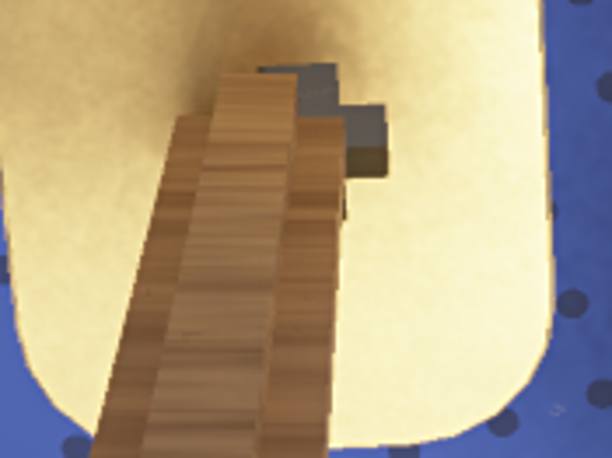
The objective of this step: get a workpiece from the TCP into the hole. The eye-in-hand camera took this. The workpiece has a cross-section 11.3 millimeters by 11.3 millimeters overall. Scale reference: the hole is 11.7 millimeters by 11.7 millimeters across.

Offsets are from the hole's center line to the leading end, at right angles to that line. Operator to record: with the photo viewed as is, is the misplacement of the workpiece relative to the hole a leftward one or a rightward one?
Leftward

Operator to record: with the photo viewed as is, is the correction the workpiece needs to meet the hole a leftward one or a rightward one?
Rightward

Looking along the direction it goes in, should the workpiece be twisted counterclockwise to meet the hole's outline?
Yes.

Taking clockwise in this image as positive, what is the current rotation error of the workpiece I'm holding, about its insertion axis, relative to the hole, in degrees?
+4°

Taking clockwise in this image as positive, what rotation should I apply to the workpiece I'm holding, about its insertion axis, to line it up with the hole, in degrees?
-4°

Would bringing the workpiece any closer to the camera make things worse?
No
